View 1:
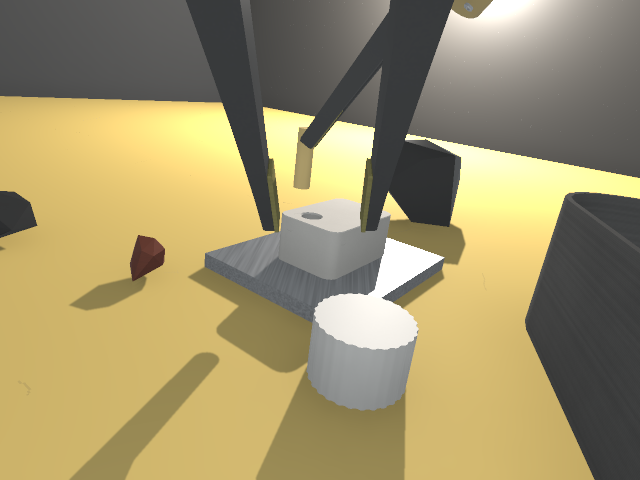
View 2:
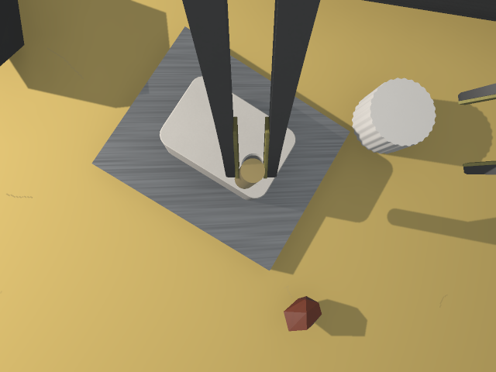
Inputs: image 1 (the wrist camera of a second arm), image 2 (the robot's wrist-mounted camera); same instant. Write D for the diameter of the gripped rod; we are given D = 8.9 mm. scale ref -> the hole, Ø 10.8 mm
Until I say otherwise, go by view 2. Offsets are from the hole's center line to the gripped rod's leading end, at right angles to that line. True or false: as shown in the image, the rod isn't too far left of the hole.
False
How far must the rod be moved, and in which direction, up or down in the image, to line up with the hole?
7.8 mm up
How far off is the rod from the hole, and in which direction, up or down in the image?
7.8 mm down
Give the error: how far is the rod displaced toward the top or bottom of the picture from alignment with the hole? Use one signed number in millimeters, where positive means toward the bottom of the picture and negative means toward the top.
+7.8 mm
